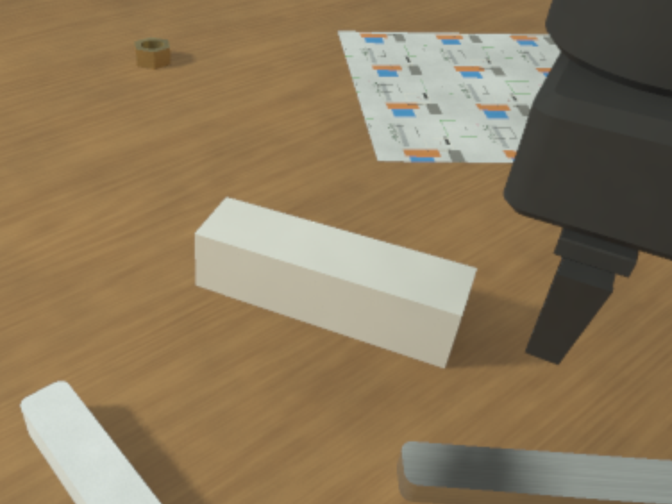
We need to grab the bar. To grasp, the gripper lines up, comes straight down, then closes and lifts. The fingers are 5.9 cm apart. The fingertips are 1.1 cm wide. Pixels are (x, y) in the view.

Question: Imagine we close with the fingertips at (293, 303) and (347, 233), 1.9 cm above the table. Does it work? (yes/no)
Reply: yes
